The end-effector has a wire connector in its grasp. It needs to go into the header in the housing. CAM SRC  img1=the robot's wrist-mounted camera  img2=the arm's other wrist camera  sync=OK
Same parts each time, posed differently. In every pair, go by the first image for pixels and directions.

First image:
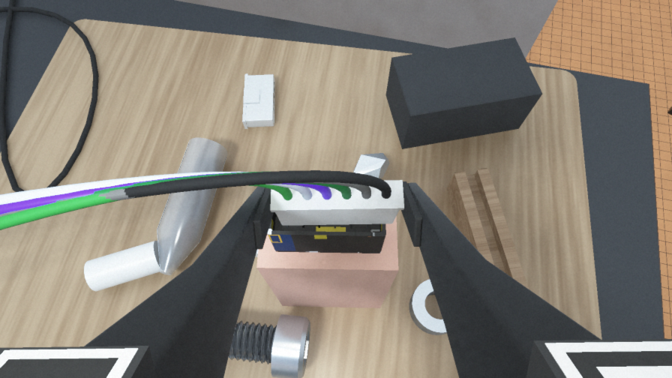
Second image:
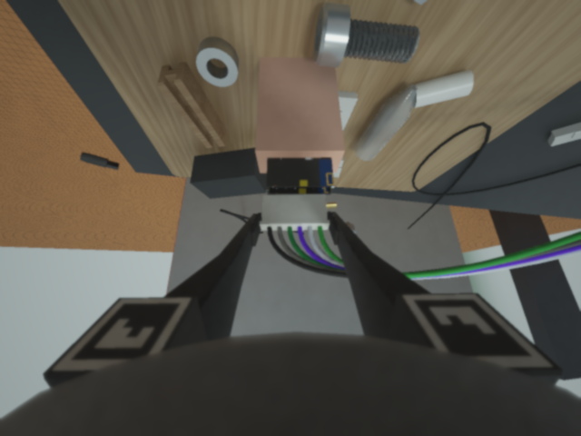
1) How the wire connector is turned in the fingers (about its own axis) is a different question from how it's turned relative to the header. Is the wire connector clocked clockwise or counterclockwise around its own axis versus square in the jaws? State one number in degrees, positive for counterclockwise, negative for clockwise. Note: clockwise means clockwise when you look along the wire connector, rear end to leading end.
0
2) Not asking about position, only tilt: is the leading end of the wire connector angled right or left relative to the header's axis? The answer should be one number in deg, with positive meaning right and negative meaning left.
0
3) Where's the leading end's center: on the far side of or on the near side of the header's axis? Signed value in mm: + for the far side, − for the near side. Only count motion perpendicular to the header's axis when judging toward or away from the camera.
0.3
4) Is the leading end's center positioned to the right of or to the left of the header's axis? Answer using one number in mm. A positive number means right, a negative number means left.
3.8
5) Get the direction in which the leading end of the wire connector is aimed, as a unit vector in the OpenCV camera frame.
[0.02, 0.31, 0.95]

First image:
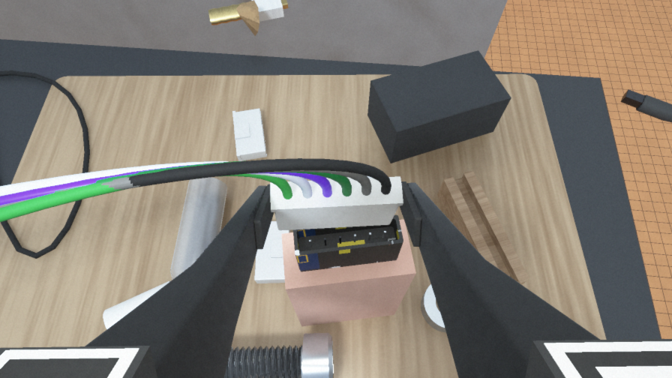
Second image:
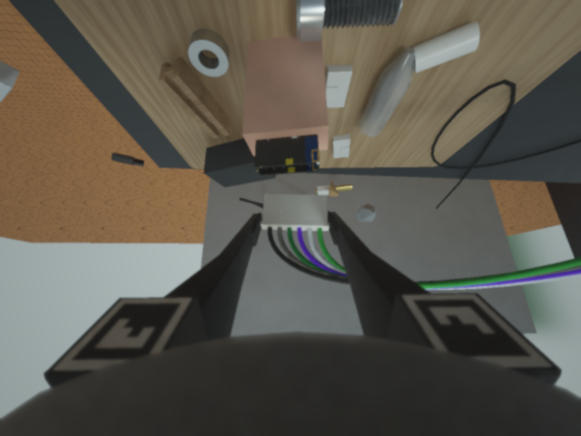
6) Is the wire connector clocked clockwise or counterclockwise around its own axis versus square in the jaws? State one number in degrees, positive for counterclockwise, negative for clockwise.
3
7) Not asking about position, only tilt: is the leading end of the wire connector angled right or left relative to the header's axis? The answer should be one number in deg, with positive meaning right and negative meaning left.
-4
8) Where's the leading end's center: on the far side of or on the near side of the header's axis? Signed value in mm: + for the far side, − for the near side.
-1.5
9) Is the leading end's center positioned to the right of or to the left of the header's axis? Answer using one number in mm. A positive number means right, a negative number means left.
-5.2
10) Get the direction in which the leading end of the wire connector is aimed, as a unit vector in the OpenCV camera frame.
[-0.04, 0.40, 0.91]

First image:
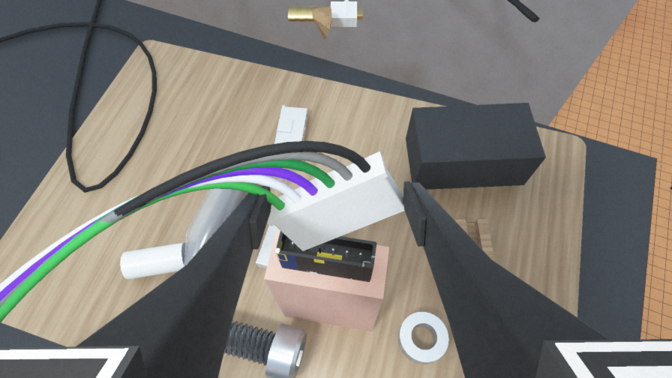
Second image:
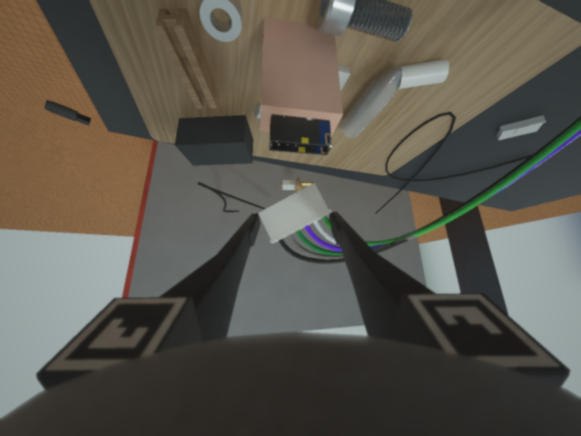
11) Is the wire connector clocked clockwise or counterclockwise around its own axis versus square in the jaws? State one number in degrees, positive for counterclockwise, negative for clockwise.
6
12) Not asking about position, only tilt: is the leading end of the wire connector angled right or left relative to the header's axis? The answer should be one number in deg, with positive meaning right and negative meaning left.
26
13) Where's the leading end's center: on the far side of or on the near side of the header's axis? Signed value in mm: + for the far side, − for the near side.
-6.0
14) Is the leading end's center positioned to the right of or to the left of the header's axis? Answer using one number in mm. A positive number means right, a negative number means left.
9.6
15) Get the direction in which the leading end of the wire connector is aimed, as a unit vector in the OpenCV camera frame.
[0.47, 0.56, 0.69]

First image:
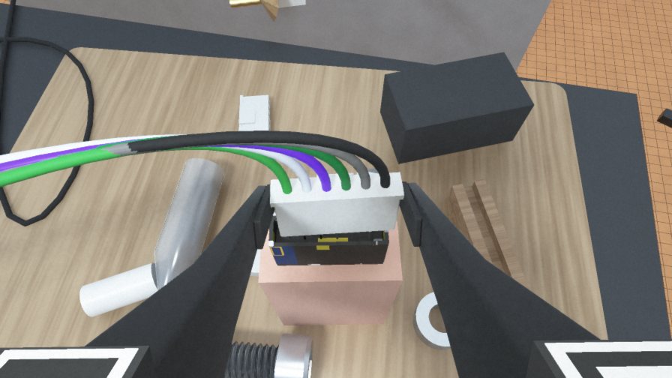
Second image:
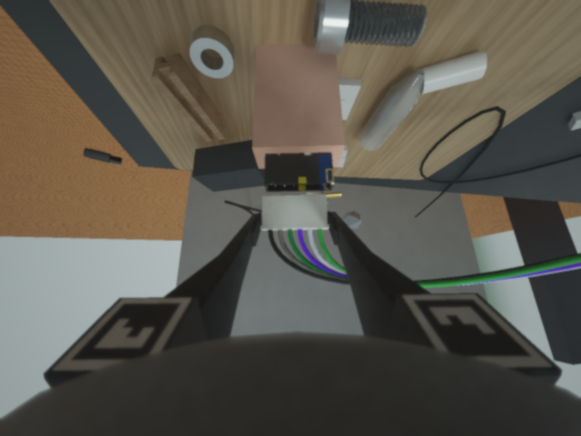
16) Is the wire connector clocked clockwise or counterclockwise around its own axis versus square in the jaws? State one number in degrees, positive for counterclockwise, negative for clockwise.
3
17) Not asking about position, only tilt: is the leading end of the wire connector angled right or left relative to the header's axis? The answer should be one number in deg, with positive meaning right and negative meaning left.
0
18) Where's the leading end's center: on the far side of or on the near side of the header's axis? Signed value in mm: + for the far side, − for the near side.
-0.2
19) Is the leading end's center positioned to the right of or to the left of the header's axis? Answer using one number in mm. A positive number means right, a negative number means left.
3.1
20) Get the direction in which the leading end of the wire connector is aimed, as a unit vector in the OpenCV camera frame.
[0.02, 0.59, 0.81]
